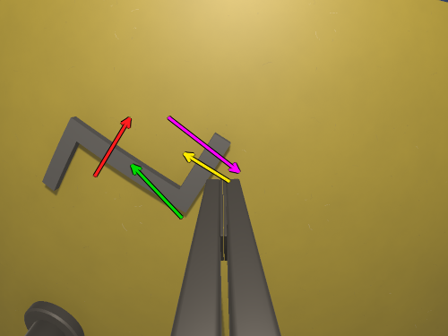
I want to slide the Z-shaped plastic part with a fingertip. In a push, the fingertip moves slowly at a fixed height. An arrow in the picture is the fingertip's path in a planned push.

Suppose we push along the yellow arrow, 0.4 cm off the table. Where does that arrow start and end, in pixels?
From (228, 181) to (185, 154)

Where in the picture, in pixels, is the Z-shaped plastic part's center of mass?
(127, 164)

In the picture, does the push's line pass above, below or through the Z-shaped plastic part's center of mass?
Above it

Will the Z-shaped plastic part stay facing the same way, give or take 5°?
No.
